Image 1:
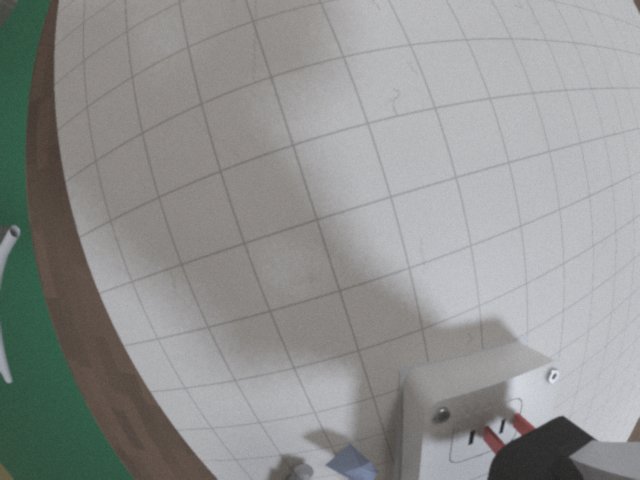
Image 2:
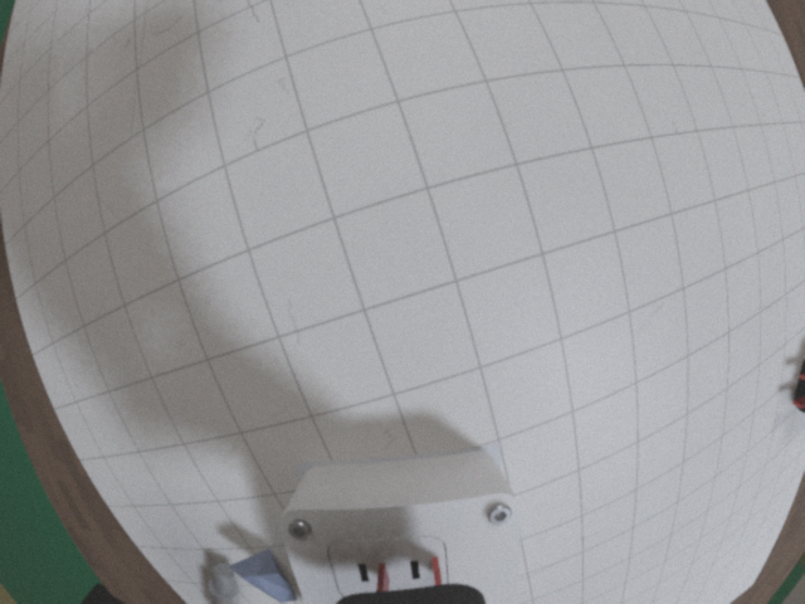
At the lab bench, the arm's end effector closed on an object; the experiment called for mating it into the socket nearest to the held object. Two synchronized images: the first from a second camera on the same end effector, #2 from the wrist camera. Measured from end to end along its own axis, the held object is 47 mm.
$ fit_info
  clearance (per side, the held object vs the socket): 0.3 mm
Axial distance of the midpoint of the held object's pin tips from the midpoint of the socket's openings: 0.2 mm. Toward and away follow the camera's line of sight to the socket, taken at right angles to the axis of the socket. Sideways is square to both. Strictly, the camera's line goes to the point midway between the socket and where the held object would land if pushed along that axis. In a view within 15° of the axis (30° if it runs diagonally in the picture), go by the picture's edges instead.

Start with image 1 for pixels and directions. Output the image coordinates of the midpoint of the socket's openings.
[487, 432]
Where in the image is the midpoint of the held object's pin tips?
[500, 425]
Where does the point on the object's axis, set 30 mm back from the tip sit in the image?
[548, 475]
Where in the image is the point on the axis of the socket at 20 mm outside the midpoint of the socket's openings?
[516, 466]
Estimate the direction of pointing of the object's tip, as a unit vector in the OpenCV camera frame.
[0.00, 0.00, 1.00]
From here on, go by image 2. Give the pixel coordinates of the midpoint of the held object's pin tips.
[410, 568]
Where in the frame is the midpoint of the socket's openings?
[389, 572]
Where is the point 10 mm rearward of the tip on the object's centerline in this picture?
[411, 595]
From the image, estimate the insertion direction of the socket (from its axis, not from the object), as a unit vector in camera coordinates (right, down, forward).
[0.00, -0.01, 1.00]
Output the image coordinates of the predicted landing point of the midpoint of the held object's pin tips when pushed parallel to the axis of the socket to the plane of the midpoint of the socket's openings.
[410, 567]
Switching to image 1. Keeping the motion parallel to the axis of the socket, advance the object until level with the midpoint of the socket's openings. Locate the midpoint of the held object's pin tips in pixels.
[500, 425]
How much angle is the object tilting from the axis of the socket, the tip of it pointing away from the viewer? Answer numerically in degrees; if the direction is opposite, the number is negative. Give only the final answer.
0
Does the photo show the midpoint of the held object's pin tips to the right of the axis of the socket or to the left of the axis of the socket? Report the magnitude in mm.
Right, 5 mm
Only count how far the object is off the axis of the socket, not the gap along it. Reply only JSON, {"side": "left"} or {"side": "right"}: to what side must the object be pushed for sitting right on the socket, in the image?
{"side": "left"}
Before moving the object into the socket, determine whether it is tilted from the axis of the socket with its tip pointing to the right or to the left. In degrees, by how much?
0°
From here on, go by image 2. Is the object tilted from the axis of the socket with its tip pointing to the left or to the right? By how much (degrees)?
0°
